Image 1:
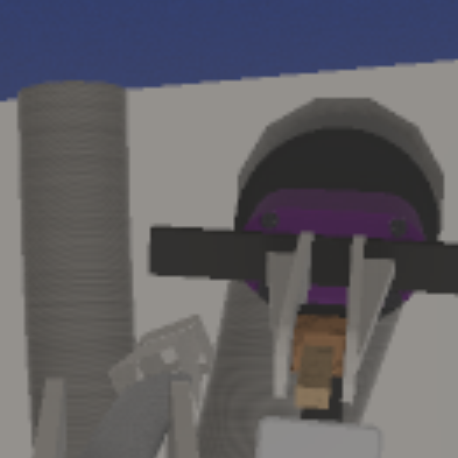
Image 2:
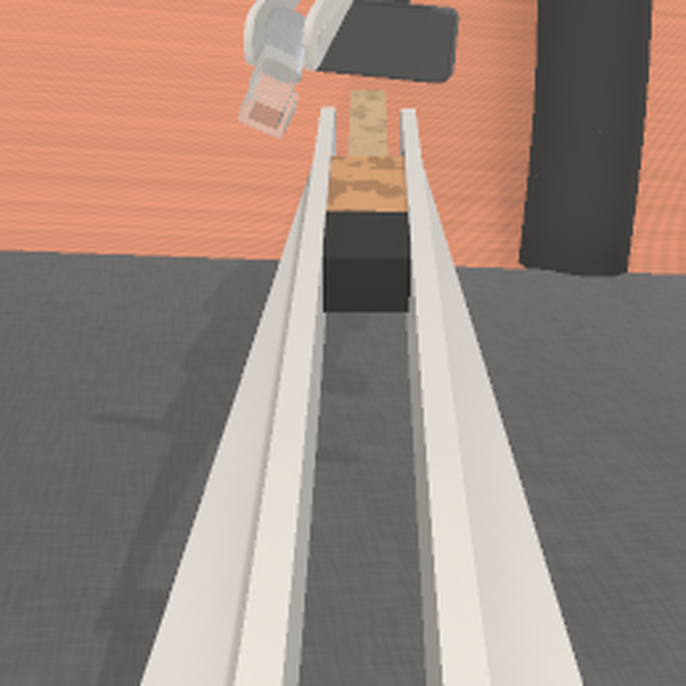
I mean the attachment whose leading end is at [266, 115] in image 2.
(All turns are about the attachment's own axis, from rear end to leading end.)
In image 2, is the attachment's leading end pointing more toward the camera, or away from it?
Toward
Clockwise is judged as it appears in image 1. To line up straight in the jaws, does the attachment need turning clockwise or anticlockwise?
Clockwise
